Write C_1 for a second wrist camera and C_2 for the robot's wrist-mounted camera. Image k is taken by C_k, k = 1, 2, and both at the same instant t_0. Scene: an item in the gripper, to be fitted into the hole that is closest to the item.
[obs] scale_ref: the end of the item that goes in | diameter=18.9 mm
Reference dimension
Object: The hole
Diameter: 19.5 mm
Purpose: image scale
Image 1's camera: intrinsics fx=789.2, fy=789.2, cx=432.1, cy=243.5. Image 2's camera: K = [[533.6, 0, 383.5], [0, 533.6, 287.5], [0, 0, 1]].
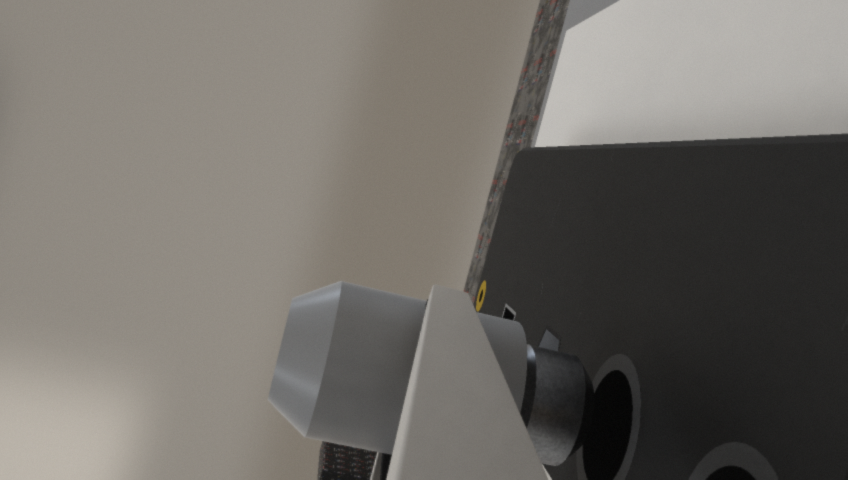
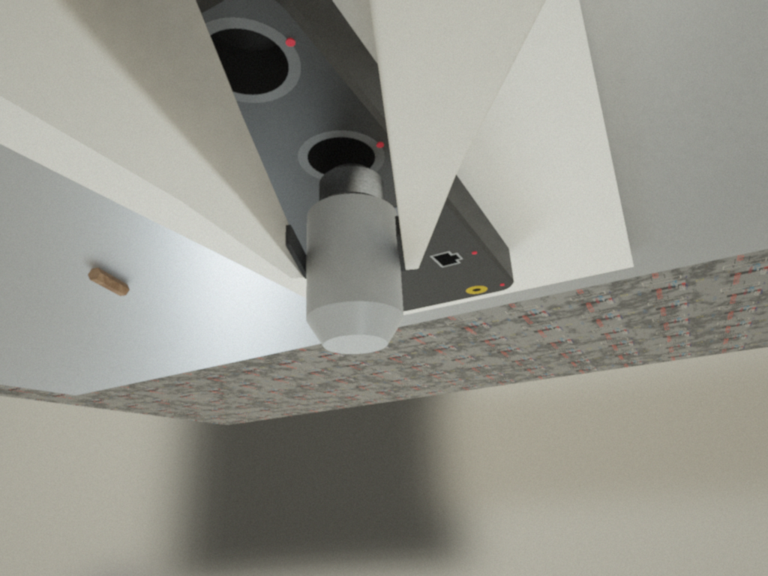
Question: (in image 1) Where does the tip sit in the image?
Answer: (578, 412)
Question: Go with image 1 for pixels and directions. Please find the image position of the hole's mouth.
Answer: (606, 428)
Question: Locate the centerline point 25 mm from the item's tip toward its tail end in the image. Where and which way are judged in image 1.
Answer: (437, 382)
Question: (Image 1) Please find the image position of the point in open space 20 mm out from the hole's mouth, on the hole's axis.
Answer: (490, 402)
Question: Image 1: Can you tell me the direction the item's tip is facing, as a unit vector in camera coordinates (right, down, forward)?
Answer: [0.96, 0.23, 0.15]
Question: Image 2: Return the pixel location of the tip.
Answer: (351, 177)
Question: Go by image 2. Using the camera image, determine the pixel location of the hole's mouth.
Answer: (341, 158)
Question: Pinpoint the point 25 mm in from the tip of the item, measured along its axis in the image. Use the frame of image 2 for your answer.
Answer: (353, 253)
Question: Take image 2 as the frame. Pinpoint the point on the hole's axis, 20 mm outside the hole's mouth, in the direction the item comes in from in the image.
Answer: (342, 219)
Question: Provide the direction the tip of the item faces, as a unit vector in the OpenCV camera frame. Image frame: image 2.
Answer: [-0.05, -0.92, 0.39]
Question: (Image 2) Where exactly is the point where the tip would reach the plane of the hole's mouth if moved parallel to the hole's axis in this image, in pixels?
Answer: (350, 167)
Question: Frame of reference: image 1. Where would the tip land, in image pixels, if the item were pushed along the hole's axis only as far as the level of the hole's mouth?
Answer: (596, 416)
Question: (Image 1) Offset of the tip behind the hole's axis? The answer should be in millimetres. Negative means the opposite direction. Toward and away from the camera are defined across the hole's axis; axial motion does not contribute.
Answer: 5.3
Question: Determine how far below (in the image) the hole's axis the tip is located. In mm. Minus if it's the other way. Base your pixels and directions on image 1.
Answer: -1.5
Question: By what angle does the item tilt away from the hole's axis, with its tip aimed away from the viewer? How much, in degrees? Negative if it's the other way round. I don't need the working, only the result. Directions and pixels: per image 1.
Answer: 1
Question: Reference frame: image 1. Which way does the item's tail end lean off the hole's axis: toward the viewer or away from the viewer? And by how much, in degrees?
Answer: 1 degree toward
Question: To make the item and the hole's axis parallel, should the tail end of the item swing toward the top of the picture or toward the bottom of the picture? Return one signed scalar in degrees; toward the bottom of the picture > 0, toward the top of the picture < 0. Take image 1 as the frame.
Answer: -1
